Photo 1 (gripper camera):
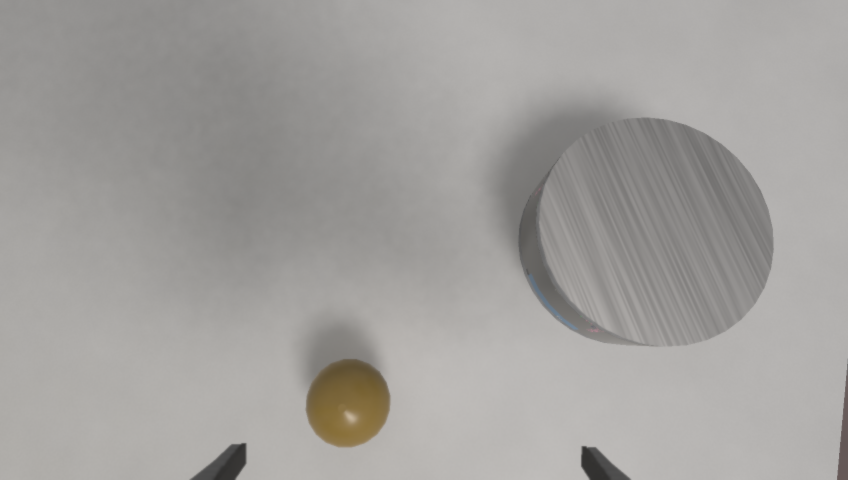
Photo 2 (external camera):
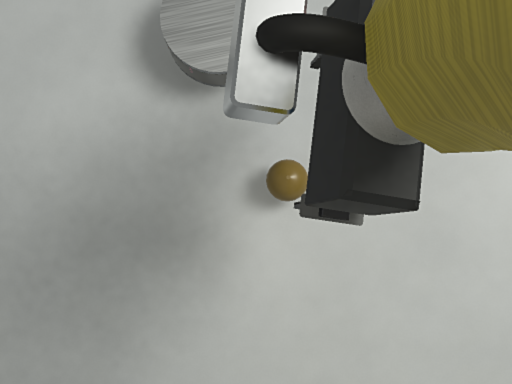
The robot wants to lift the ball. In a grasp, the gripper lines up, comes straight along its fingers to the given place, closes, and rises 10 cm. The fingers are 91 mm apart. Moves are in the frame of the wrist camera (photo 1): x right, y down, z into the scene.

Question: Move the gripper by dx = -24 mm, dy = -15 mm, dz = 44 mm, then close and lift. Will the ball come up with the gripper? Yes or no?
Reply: No

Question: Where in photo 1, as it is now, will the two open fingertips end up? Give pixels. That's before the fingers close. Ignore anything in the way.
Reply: (227, 357) and (476, 360)
